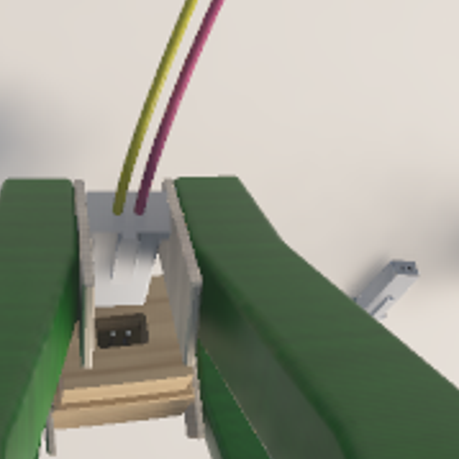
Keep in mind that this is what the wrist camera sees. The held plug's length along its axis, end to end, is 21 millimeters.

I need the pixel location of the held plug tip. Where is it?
(113, 289)
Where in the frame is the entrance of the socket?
(121, 330)
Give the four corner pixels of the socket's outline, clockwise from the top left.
(94, 317), (145, 312), (149, 343), (98, 349)
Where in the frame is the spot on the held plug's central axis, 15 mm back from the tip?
(123, 234)
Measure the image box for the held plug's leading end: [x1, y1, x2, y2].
[82, 272, 144, 306]
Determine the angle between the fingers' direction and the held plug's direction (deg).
59
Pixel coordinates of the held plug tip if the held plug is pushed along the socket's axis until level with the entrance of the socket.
(96, 353)
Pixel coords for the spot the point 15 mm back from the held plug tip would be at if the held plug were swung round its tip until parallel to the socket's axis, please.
(124, 245)
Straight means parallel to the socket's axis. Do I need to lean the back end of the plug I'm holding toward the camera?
Yes.
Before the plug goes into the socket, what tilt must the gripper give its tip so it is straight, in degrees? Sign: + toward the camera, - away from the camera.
-5°
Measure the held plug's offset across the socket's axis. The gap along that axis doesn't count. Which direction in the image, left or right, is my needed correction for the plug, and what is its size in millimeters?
Right, 2.9 mm
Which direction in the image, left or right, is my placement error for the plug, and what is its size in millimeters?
Left, 2.9 mm
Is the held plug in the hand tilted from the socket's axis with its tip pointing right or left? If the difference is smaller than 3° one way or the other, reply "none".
none
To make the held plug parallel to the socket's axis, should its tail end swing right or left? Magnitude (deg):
2° right
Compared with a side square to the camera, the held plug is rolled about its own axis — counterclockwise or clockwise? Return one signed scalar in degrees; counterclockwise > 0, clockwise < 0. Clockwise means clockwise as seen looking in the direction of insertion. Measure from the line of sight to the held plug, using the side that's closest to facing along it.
12
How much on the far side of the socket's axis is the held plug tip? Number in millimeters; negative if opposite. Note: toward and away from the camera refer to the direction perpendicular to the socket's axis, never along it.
-5.0
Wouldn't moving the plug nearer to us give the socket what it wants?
No
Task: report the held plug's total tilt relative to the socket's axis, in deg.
6
